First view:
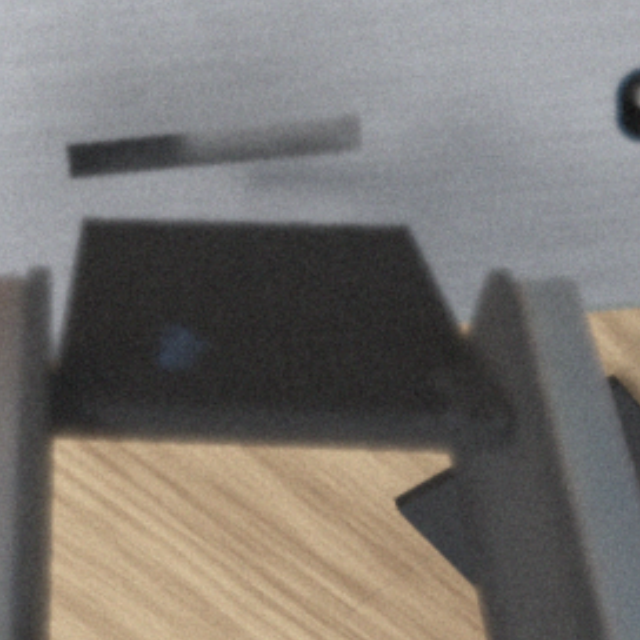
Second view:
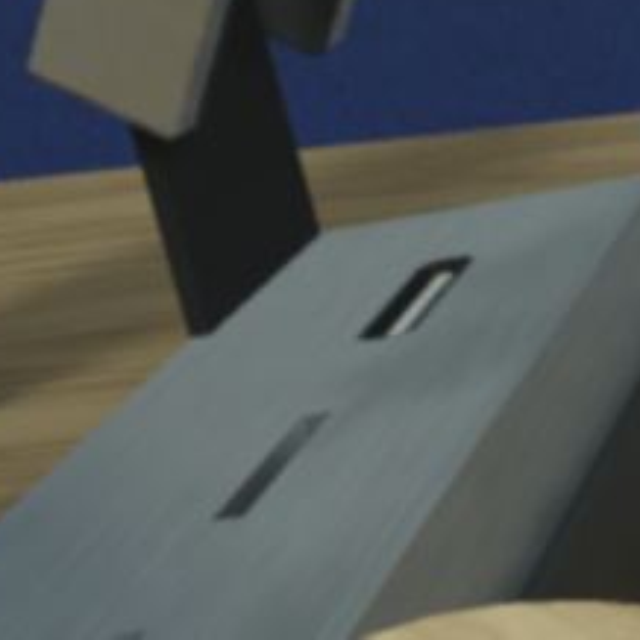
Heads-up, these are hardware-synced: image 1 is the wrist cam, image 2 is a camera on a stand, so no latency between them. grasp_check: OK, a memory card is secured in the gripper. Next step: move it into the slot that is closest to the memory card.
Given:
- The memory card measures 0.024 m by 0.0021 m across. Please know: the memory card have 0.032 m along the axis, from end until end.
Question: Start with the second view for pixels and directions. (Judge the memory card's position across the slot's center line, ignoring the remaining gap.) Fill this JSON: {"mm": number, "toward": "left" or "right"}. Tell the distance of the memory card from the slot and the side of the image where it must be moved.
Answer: {"mm": 3, "toward": "left"}
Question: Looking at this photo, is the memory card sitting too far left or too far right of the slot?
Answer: It's sitting too far right.
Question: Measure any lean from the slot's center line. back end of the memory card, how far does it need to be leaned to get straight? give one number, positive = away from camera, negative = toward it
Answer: +3°
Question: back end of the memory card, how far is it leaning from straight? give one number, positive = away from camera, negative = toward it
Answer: -3°
